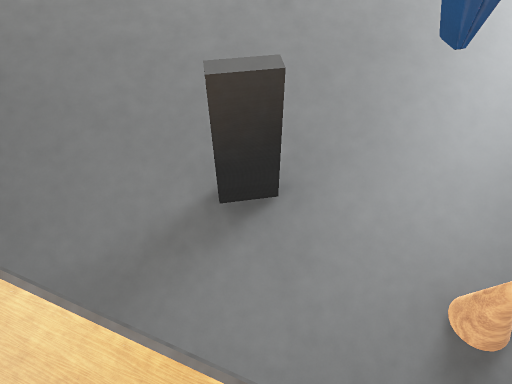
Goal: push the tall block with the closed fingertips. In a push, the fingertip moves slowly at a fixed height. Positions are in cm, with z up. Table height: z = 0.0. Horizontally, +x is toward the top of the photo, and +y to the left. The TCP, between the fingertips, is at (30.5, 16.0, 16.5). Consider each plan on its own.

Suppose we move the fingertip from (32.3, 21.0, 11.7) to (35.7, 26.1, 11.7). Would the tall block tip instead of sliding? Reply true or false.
true

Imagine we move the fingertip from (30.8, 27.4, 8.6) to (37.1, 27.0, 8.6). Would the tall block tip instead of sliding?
Yes.

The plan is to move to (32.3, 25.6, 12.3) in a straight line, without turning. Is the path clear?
Yes.

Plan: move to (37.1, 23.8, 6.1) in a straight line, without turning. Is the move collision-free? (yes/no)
no
